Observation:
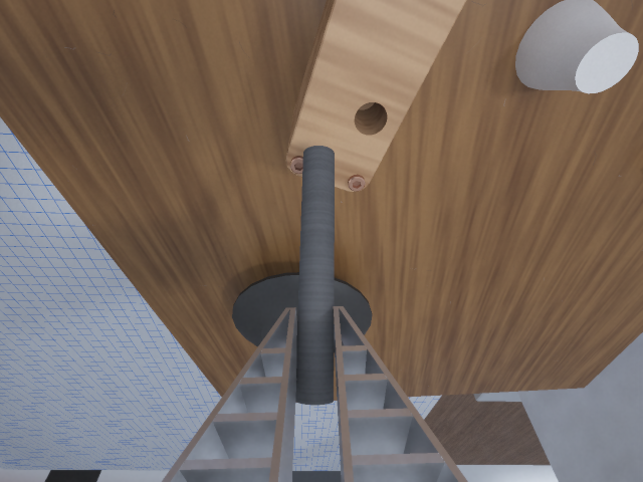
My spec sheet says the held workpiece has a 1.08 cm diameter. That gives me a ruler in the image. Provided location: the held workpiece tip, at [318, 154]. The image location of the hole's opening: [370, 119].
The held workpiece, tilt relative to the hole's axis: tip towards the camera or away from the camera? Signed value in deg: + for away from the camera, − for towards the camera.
-32
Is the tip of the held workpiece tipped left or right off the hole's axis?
right
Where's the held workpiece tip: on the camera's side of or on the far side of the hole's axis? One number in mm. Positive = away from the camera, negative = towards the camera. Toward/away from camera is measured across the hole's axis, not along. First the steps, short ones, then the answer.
Tip at [318, 154], hole at [370, 119]
Gap along the axis ≈ 9.6 mm
Pushed straight in, it lands at [318, 142]
Its miss has a component of 12.8 px away from the camera
Scale that way ≈ 2.7 px/mm
Offset = 12.8 / 2.7 = 4.7 mm
=> 4.7
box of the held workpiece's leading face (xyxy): [303, 145, 334, 162]
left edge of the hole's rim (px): [354, 122]
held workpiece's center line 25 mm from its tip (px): [317, 222]
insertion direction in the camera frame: [-0.01, -0.67, 0.74]
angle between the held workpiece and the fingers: 41°
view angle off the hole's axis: 22°
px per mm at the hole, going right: 2.9
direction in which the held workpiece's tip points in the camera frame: [0.01, -0.96, 0.26]
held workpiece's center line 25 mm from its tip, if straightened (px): [319, 194]
